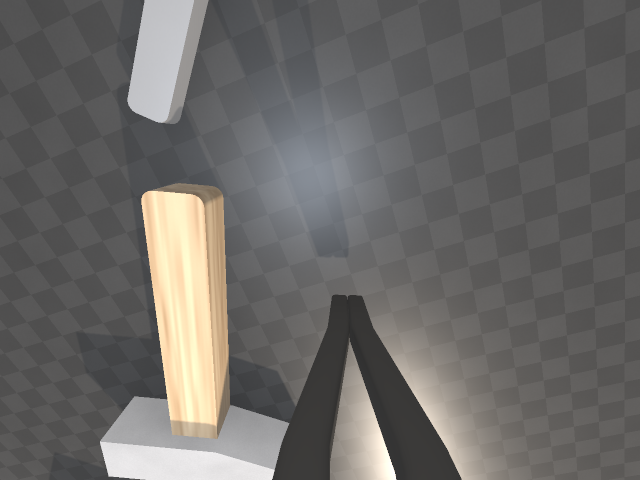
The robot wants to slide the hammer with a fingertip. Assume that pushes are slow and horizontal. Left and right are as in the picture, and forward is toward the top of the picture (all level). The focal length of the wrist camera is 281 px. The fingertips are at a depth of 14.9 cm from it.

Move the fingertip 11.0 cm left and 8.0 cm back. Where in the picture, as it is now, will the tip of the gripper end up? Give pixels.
(170, 409)

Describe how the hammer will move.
It slides, and turns counterclockwise by about 45° (seen from above).

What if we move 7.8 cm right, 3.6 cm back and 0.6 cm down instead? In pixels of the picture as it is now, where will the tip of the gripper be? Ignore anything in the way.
(478, 354)

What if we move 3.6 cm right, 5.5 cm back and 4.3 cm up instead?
(428, 464)

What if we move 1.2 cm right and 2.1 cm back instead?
(367, 336)
